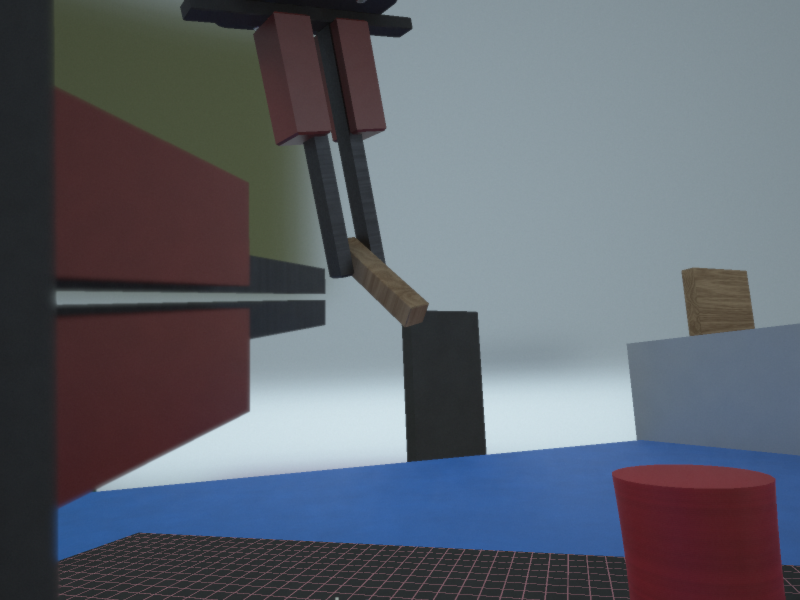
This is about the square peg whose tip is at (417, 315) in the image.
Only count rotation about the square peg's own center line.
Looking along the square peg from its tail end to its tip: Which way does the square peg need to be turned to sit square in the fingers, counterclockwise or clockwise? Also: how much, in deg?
Clockwise, 3.7°

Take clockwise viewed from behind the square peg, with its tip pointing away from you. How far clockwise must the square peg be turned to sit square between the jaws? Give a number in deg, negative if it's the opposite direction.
+3.7
